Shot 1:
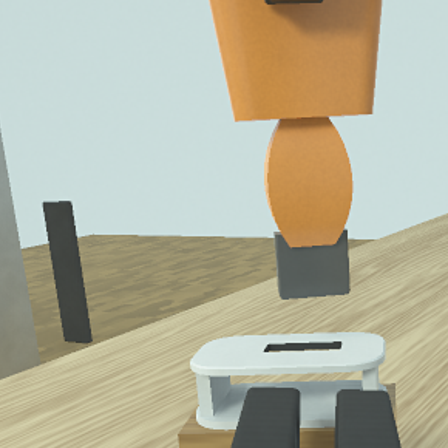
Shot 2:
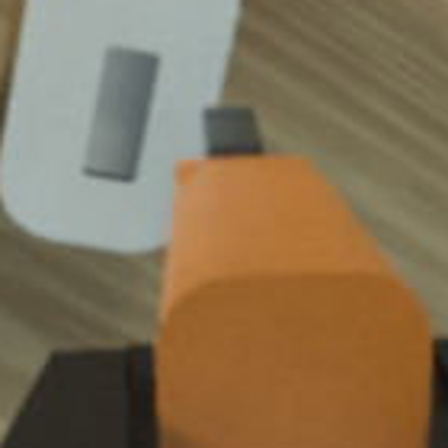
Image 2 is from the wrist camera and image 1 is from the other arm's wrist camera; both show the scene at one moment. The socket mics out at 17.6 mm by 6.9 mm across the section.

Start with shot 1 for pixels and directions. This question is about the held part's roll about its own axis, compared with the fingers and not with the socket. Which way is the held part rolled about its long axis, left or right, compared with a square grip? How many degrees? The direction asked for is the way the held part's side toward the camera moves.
0.0 degrees

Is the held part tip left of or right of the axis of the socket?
right

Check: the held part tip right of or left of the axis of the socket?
right

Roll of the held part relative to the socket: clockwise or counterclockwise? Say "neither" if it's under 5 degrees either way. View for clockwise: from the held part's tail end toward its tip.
counterclockwise

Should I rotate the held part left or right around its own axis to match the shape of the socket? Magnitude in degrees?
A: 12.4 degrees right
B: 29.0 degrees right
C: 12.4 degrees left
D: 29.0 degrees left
C

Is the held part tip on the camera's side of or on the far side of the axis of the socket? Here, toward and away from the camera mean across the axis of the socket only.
far side

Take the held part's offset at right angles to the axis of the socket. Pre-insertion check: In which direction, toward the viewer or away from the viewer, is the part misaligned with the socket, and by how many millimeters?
Away from the viewer, 13 mm

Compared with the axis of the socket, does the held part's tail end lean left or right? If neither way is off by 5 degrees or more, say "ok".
ok

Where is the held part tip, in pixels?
(314, 294)

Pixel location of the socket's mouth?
(303, 346)

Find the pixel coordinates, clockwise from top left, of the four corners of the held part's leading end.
(279, 294), (345, 289), (349, 294), (281, 299)

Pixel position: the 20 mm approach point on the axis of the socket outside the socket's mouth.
(297, 260)

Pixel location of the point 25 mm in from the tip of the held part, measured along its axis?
(307, 189)

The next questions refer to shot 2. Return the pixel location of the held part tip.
(228, 170)

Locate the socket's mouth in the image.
(120, 115)

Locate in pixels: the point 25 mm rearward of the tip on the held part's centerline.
(243, 247)

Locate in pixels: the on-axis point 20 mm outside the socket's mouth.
(122, 168)

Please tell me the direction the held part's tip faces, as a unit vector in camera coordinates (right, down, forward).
[-0.06, -0.35, 0.94]

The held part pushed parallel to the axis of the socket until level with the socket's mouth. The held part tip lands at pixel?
(223, 146)

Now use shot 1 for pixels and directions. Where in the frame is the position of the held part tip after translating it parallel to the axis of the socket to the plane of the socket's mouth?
(316, 331)

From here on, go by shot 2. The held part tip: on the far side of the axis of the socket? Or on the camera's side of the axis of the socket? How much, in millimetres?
6 mm to the far side

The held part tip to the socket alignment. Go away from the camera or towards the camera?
towards
